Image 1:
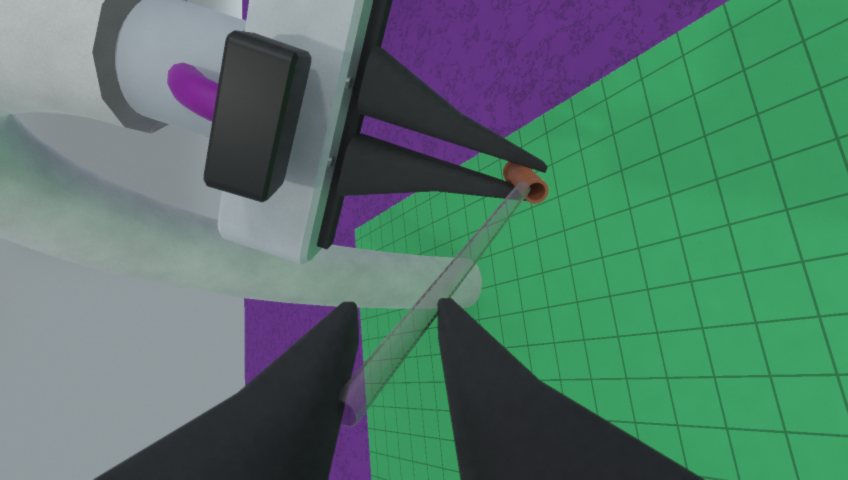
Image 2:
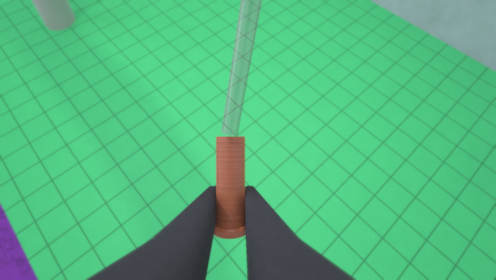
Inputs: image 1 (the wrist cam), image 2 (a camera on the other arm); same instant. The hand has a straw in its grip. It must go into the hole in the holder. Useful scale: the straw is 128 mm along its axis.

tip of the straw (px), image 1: (523, 188)
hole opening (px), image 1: (536, 191)
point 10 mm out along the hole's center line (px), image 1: (543, 199)
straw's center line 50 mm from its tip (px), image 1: (485, 235)
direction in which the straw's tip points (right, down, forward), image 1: [0.41, -0.38, 0.83]
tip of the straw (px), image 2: (229, 132)
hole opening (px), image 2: (230, 136)
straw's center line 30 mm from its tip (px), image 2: (245, 37)
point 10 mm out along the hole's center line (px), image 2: (230, 108)
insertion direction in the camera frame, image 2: [0.00, 1.00, -0.01]
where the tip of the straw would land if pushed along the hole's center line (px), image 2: (229, 136)
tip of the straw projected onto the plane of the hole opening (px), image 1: (522, 187)
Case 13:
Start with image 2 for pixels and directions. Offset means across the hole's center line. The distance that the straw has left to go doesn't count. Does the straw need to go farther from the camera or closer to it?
Farther from the camera, by 5.9 mm.
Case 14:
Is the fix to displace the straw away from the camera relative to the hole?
Yes
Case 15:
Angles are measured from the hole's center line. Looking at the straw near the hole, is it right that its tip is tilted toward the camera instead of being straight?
No
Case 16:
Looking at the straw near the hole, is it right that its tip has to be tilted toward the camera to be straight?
Yes
